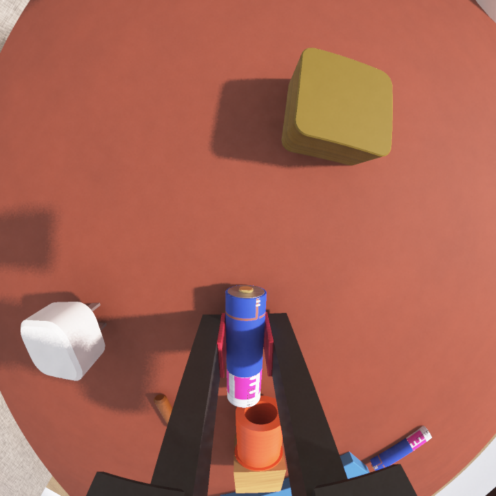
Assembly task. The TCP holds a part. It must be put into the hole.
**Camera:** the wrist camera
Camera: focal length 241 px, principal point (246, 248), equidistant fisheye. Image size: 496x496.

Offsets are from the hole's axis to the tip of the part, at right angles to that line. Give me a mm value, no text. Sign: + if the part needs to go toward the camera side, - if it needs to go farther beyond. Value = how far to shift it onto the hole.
4.8
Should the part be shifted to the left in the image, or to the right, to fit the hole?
It should be shifted to the right.
